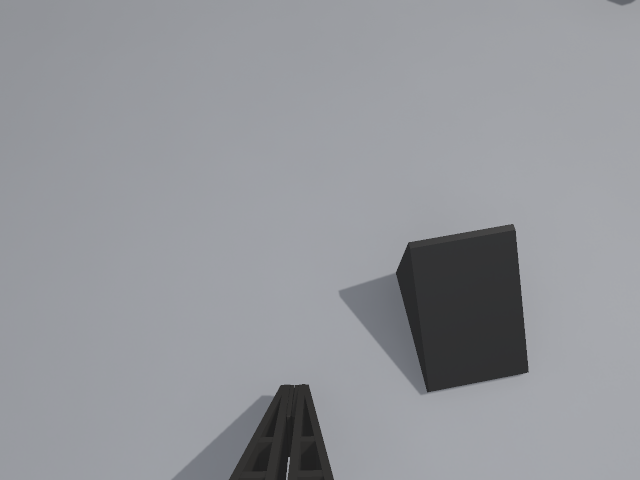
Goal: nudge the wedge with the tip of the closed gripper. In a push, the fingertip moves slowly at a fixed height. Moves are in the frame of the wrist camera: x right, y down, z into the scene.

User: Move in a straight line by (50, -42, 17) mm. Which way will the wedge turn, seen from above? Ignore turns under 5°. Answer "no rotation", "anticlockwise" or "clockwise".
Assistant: clockwise
